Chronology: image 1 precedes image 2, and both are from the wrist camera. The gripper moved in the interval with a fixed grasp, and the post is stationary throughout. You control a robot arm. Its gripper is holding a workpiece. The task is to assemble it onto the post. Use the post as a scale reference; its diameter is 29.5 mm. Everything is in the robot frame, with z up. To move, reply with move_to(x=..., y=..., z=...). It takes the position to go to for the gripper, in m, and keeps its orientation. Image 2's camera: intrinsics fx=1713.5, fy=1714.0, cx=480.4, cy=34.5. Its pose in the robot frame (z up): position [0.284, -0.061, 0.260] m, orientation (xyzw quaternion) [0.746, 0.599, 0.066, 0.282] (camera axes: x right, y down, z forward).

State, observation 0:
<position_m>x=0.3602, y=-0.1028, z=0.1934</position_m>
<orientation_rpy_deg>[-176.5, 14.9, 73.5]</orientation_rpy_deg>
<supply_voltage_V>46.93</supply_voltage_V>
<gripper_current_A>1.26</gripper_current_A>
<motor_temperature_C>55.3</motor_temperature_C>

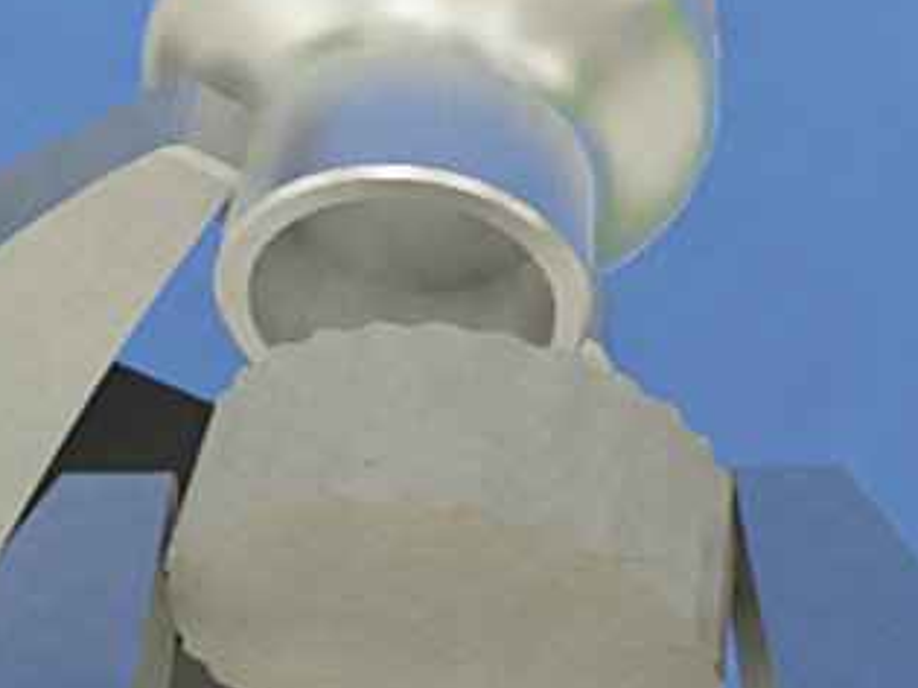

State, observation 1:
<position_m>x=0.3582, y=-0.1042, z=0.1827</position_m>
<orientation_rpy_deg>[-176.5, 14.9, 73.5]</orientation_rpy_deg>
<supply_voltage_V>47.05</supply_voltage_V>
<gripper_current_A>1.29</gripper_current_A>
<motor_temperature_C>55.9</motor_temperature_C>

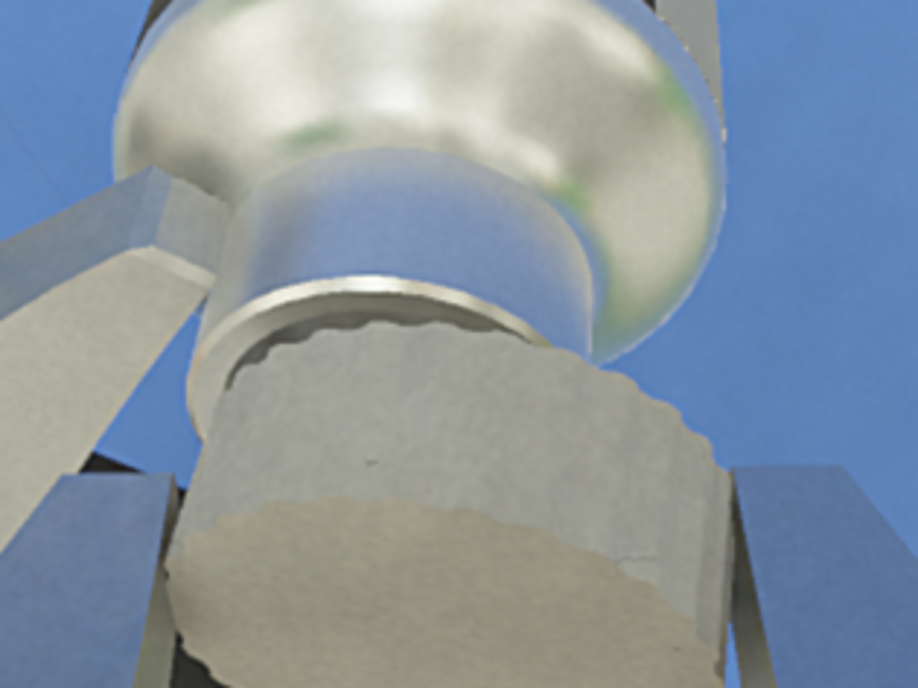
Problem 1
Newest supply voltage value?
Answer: 47.05 V
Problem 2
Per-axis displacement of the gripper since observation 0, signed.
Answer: x=-0.0020, y=-0.0014, z=-0.0107
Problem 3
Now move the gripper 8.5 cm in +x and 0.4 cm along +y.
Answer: move_to(x=0.4432, y=-0.1002, z=0.1827)
